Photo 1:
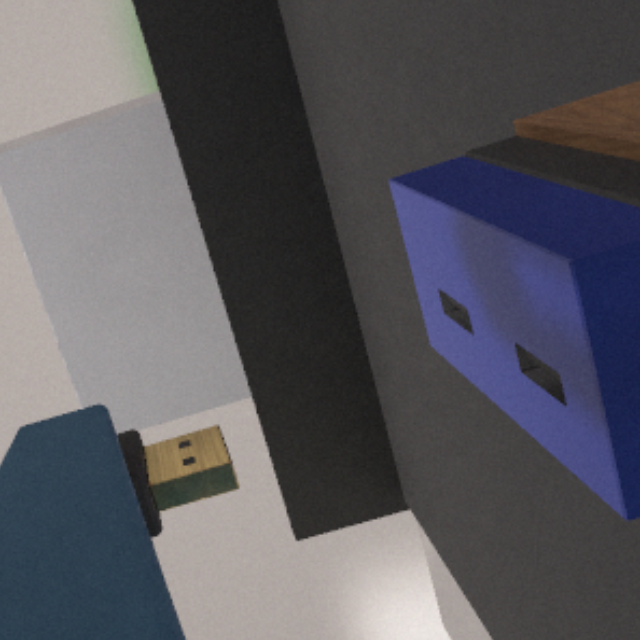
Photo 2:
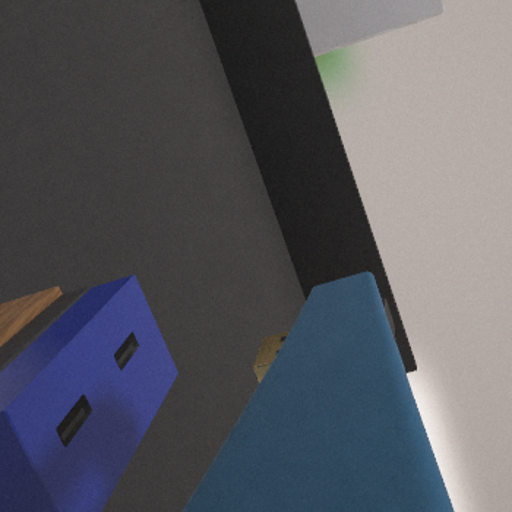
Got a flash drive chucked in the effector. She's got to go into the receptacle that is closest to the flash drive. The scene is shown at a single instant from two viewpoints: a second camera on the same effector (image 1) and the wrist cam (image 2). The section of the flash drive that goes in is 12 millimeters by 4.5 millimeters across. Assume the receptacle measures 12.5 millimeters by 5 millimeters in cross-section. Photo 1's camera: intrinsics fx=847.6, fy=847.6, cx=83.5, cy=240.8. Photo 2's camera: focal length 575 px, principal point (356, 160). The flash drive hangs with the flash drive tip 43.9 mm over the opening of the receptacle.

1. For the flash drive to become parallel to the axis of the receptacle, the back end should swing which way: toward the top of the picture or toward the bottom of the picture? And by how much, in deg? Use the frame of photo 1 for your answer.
0 degrees
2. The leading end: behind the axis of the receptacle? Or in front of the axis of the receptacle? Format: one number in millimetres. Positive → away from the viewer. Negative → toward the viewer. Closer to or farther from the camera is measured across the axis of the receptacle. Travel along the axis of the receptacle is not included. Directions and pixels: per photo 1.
1.8
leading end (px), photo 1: (229, 455)
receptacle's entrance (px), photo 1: (539, 372)
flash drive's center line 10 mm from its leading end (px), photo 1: (162, 474)
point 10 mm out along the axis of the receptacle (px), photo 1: (467, 393)
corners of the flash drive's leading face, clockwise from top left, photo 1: (218, 423), (232, 460), (240, 489), (226, 449)
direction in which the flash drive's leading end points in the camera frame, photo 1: [0.95, -0.30, -0.07]
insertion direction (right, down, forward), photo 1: [0.95, -0.30, -0.09]
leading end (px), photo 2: (261, 360)
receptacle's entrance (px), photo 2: (74, 419)
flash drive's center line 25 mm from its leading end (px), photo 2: (370, 331)
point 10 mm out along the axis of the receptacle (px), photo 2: (116, 407)
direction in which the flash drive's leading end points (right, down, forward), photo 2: [-0.95, 0.29, 0.10]
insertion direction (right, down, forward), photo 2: [-0.95, 0.30, 0.09]
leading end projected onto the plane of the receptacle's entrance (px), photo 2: (79, 413)
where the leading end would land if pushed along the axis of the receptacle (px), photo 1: (531, 367)
